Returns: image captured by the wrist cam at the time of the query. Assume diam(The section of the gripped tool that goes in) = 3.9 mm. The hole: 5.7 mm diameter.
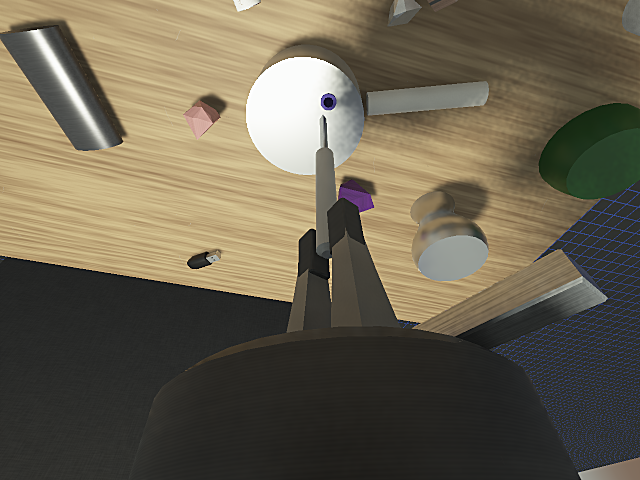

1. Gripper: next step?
Tilt the gripped tool's back end 5.1° towards the camera, pivoting on its tip. Move the gripped tool 3.1 mm right and 3.7 mm towards the camera. Then push it straight in.
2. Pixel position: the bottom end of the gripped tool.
(322, 115)
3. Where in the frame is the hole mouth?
(328, 102)
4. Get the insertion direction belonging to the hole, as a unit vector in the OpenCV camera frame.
[0.02, -0.69, 0.73]
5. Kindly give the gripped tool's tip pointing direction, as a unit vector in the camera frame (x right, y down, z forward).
[-0.01, -0.75, 0.66]
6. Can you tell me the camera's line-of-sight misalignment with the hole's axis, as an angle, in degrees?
19.2
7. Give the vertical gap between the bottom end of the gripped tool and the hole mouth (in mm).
9.6
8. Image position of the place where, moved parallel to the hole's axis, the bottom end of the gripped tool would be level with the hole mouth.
(323, 108)
